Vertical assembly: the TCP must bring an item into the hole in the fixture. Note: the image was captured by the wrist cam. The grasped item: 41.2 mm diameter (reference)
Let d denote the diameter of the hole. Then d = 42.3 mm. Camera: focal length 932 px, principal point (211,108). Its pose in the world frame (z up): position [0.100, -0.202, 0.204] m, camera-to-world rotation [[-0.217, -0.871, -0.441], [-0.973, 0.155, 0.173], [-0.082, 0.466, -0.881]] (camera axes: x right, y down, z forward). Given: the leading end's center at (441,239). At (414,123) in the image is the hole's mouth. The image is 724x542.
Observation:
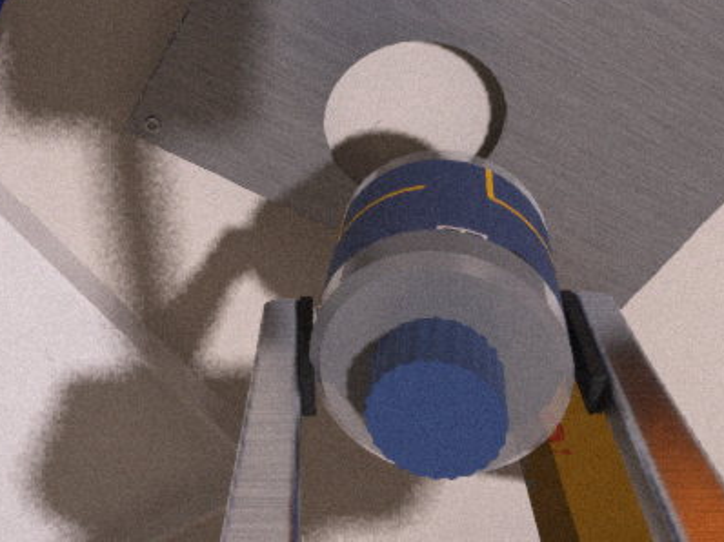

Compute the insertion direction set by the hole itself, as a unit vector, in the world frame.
[0.00, 0.00, -1.00]
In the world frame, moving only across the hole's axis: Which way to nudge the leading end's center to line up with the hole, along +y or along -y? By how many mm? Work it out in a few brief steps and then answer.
Move right ≈ -0.1 mm, along [0.07, -1.00, 0.00]
Move to the far side ≈ -9.2 mm, along [-1.00, -0.07, 0.00]
y: -0.1 × -1.0 + -9.2 × -0.07 = 0.7 mm
Answer: +y, 0.7 mm
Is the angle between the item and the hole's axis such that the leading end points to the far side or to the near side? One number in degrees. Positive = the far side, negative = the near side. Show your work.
If it were straight, the item would be seen about 37° from end-on
It's seen about 26° from end-on
Its tail end leans 37 - 26 = 11° to the near side, so its leading end points to the far side
Answer: 11
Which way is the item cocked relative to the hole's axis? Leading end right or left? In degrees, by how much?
right, 6 degrees
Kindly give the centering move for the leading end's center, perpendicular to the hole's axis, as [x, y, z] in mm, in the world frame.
[9.1, 0.8, 0.0]
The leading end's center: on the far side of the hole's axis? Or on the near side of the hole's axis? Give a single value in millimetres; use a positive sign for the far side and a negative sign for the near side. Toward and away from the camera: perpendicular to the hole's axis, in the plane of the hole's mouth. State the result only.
9.2
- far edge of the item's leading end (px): (458,319)
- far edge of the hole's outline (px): (431,197)
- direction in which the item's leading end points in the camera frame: [0.24, -0.31, 0.92]
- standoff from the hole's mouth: 33.8 mm
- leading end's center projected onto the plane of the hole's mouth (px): (422,156)
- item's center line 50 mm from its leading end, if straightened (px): (484,425)
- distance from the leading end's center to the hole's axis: 9.2 mm
